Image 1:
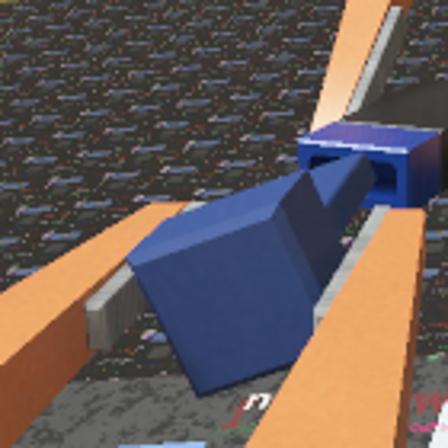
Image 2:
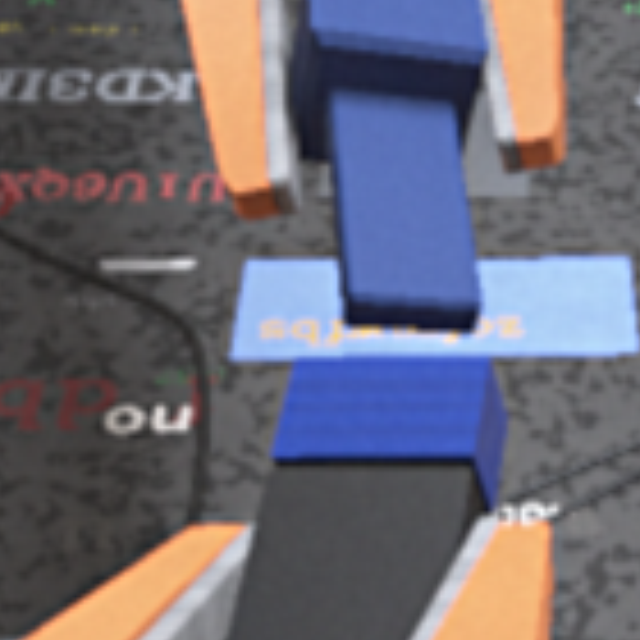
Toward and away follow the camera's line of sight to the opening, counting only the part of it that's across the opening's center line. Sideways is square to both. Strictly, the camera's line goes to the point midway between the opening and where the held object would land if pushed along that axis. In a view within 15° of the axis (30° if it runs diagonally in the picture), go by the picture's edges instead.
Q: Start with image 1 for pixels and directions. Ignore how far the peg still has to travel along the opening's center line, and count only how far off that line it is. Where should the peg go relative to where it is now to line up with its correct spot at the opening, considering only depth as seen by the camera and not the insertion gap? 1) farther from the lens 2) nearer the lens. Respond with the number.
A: 1
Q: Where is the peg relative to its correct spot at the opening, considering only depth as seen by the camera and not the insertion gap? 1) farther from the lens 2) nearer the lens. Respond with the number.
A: 2
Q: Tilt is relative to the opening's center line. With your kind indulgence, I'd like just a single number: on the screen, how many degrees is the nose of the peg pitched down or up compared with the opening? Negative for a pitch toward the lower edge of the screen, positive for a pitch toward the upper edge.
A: +9°
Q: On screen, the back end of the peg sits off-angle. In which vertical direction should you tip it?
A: Up
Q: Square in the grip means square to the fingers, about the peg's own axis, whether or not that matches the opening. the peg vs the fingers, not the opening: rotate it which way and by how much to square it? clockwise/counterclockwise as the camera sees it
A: clockwise, 22°
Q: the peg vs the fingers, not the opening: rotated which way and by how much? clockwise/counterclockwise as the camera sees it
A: counterclockwise, 22°
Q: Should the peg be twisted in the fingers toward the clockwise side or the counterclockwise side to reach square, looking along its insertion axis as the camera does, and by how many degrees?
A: the clockwise side, 22 degrees
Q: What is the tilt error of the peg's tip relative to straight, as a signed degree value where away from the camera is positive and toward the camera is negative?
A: +11°
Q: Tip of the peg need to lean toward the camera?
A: Yes
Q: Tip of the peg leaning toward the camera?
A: No
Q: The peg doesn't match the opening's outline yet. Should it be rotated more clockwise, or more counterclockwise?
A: It should be rotated more clockwise.
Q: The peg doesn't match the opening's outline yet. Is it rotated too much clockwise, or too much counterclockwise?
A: It's rotated too much counterclockwise.
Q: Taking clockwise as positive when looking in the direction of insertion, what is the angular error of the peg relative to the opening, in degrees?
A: -22°
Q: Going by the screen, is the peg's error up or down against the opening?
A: The error is up on the screen.
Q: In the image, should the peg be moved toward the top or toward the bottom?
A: Bottom
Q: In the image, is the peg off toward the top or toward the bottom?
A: Top
